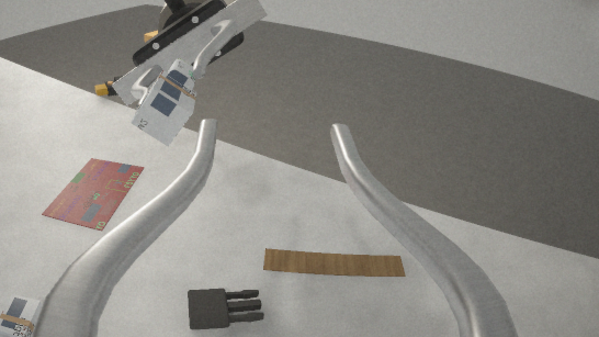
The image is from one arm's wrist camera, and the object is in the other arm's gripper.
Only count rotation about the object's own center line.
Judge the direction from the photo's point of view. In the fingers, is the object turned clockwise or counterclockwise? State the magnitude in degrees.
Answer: 21° counterclockwise

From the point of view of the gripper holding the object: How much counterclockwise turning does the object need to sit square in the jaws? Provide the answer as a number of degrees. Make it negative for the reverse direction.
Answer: +21

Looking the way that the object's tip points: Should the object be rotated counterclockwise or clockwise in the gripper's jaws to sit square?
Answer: counterclockwise
